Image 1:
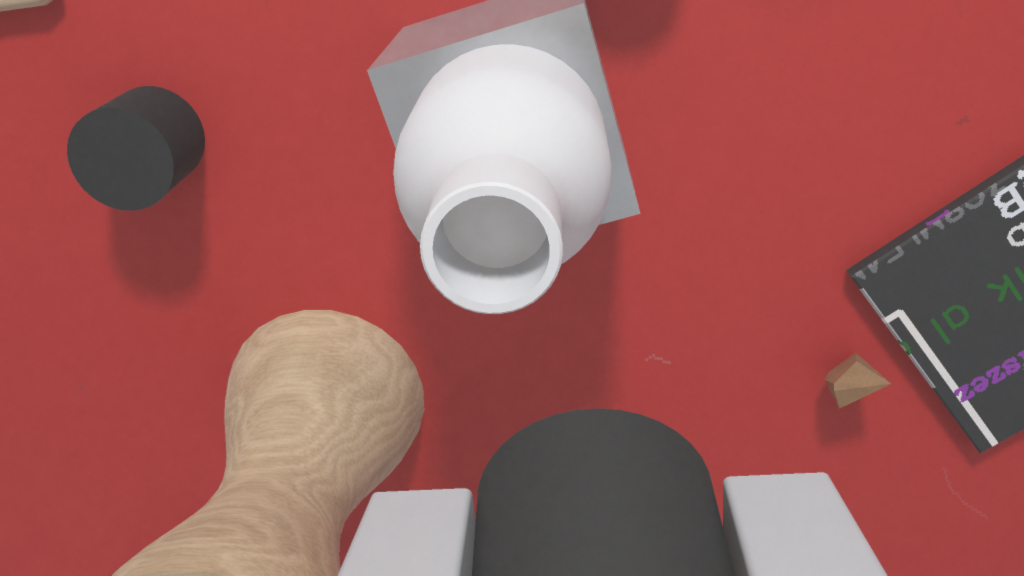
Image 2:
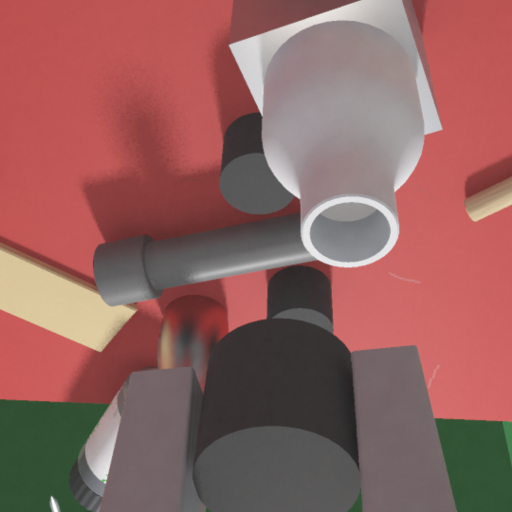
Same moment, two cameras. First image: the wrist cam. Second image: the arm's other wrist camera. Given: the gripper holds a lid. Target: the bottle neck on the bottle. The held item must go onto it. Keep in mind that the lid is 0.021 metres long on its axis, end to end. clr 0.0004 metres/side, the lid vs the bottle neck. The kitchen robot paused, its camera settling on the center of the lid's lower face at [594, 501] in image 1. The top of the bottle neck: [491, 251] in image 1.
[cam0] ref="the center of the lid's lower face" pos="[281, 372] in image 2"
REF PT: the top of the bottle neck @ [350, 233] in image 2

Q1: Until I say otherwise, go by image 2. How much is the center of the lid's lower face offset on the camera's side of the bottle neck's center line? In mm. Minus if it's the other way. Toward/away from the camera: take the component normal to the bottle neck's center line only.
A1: +9.1

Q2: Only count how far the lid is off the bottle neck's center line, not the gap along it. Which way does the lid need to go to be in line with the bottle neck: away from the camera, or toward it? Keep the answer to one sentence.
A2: It needs to go away from the camera.

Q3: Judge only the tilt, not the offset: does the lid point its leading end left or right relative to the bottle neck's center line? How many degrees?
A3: right, 1 degree

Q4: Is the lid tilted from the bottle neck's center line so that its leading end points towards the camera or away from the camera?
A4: away

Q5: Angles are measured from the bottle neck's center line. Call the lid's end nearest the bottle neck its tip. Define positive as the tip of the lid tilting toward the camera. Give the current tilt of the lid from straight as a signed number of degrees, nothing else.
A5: -5
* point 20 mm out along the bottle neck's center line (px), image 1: [481, 316]
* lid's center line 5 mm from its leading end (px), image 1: [597, 537]
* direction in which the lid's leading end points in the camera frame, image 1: [0.02, -0.49, 0.87]
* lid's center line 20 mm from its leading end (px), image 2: [276, 475]
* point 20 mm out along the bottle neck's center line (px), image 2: [355, 306]
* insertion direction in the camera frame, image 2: [0.01, -0.67, 0.74]
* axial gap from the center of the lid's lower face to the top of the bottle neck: 42.5 mm
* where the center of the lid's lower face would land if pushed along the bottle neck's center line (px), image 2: [283, 200]
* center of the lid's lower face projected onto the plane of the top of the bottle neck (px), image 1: [582, 313]
